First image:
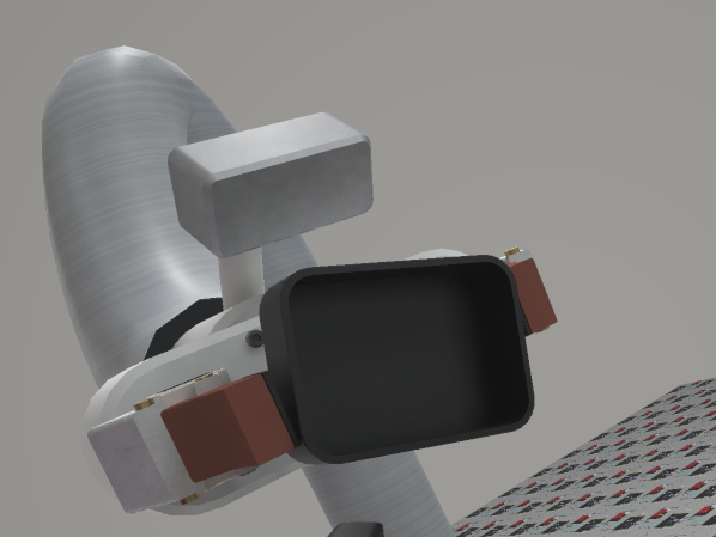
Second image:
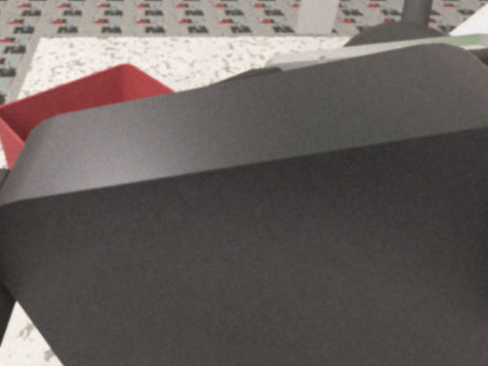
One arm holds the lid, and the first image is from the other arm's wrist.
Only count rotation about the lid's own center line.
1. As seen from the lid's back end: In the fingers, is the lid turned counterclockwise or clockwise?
counterclockwise
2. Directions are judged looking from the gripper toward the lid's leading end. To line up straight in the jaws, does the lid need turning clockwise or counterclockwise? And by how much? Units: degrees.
16° clockwise
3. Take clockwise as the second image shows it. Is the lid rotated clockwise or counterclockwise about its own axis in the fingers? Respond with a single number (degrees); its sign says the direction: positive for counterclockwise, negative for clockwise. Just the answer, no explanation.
16
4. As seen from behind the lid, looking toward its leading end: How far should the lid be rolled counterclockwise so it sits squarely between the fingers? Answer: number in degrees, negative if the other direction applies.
-16
